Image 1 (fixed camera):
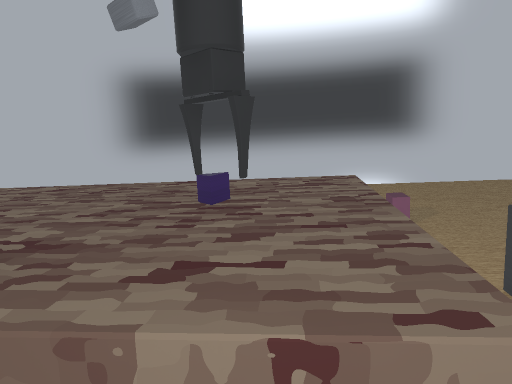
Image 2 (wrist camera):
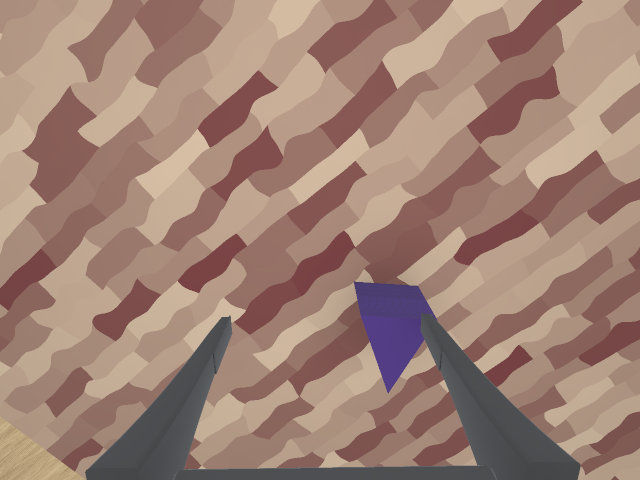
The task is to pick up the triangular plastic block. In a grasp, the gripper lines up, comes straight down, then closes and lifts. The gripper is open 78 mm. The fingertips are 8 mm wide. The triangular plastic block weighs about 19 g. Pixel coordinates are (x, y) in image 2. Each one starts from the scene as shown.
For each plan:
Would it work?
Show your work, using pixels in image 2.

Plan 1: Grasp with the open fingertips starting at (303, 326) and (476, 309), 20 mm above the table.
Way in: clear.
The fingers overlap it by 14 mm from their tips.
Width at the pads: 28 mm
Once gripped, the pads press on it about 25° from head-on.
Weight: about 19 g
Center of mass: (388, 323), 5 mm horizontally from the middle of where it's gripped
The pads can hold that.
Answer: Yes

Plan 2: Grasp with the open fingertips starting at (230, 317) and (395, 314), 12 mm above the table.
Way in: a finger hits the triangular plastic block at (406, 331).
Answer: No

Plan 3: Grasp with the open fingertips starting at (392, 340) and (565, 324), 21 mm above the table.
Way in: a finger hits the triangular plastic block at (397, 366).
Answer: No

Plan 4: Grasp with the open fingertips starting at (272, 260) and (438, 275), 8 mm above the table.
Way in: clear.
Between the pads: nothing. They close 5 mm to the side of it.
Answer: No

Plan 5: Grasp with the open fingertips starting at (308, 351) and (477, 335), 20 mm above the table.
Way in: clear.
The fingers overlap it by 14 mm from their tips.
Width at the pads: 16 mm
Once gripped, the pads press on it about 25° from head-on.
Weight: about 19 g
Center of mass: (388, 323), 9 mm horizontally from the middle of where it's gripped
The pads can hold that.
Answer: Yes

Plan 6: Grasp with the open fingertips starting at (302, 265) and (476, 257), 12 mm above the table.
Way in: clear.
Between the pads: nothing. They close 10 mm to the side of it.
Answer: No
